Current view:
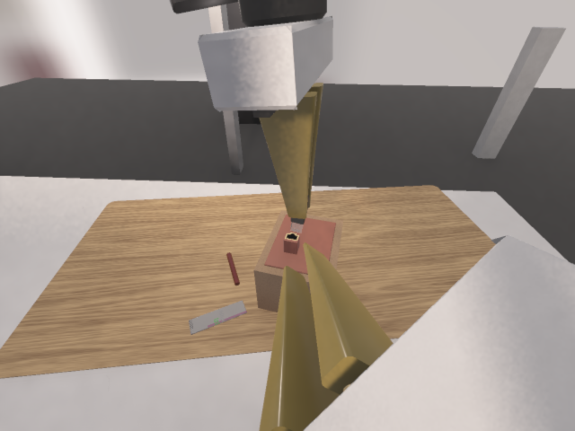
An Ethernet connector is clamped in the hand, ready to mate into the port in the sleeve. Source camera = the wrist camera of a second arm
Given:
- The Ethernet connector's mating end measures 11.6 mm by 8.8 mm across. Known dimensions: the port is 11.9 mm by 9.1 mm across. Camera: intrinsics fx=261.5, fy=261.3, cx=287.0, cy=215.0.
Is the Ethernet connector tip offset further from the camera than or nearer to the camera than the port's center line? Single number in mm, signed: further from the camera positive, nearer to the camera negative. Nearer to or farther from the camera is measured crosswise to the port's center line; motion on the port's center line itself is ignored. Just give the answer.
-2
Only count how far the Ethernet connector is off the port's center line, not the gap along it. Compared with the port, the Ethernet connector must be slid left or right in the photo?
Left
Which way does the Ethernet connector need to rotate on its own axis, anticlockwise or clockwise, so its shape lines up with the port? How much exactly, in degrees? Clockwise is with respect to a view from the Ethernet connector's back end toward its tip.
Can't tell exactly from this view: somewhere between 12° clockwise and 20° anticlockwise. I'd look again from closer, or from another side.
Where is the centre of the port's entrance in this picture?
x=291, y=237
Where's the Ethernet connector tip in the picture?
x=296, y=229
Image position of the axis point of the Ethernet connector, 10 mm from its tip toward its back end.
x=297, y=222
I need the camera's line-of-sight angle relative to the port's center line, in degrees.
47°
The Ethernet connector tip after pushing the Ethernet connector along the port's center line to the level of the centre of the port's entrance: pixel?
x=296, y=238
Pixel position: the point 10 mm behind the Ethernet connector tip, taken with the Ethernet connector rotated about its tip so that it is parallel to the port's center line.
x=296, y=222
